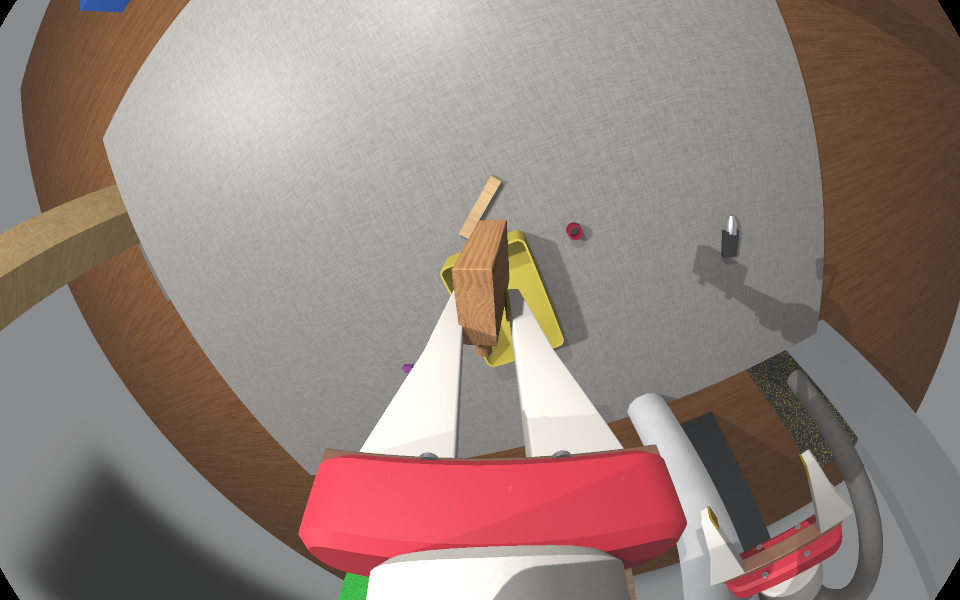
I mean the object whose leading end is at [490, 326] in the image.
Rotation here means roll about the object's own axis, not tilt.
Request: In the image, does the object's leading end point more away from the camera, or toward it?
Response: away
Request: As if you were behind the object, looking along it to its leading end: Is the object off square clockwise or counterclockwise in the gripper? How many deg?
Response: 10 degrees clockwise
